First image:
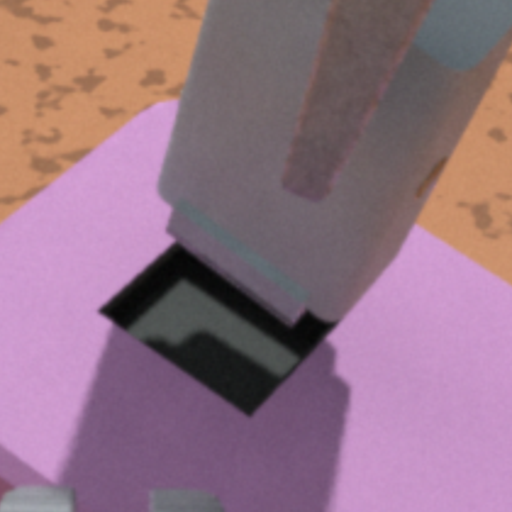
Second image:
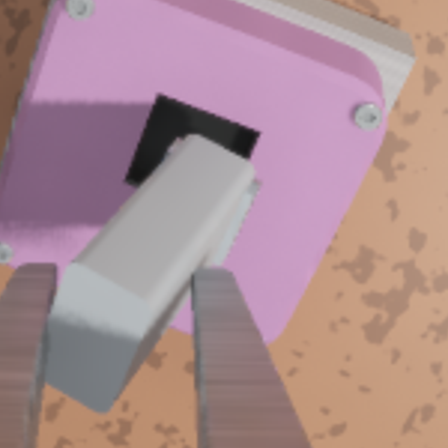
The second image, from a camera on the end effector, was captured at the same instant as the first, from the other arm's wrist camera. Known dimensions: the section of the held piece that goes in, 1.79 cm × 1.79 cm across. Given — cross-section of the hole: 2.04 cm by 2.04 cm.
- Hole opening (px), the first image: (223, 314)
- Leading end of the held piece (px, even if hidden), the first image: (267, 244)
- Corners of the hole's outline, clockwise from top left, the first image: (104, 311), (200, 225), (337, 316), (248, 410)
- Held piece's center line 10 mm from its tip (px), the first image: (285, 200)
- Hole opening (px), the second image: (191, 157)
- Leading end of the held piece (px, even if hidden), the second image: (211, 187)
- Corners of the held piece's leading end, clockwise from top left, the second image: (192, 144), (254, 177), (229, 229), (170, 197)
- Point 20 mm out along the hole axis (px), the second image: (178, 207)
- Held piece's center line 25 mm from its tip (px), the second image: (161, 251)
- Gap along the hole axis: 8.2 mm
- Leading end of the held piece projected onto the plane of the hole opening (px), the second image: (215, 167)
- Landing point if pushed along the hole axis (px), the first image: (248, 292)
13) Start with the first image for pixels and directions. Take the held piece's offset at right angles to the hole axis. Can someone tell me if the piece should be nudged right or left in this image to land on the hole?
It should be nudged left.
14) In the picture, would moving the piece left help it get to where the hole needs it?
Yes
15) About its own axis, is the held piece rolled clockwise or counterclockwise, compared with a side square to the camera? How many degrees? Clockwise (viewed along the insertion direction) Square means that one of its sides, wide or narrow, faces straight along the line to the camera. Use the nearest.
17° clockwise
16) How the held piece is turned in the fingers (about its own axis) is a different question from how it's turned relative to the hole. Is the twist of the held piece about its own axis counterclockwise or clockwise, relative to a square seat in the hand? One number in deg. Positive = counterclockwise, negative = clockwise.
-18
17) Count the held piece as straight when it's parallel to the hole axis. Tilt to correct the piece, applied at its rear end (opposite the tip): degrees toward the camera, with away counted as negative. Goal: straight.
-15°
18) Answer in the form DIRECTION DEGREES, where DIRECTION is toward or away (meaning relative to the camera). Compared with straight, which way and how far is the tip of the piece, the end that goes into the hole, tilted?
away 15
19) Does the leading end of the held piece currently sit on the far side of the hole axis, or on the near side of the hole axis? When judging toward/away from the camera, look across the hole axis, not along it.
Far side
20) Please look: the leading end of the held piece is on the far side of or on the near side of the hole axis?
Far side
